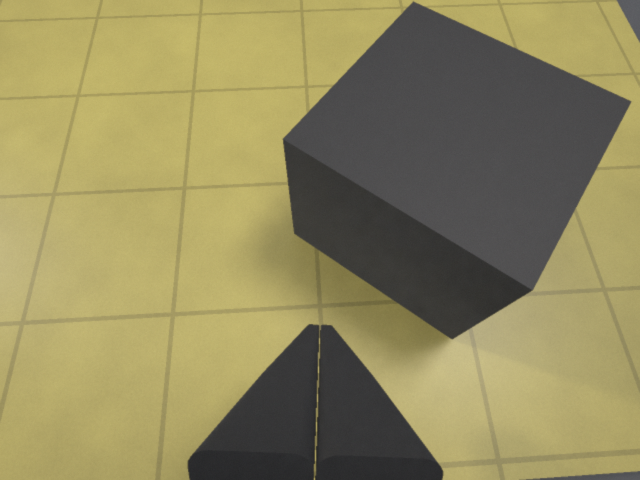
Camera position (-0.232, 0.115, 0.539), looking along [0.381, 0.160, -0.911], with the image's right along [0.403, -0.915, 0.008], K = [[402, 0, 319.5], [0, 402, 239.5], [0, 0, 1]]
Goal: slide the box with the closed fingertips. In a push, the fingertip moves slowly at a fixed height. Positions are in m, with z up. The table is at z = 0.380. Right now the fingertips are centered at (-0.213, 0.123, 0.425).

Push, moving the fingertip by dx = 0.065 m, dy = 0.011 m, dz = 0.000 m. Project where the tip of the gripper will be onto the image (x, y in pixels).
(366, 151)

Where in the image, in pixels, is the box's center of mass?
(433, 179)

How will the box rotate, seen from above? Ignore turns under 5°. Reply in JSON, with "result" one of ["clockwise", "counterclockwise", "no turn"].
{"result": "clockwise"}
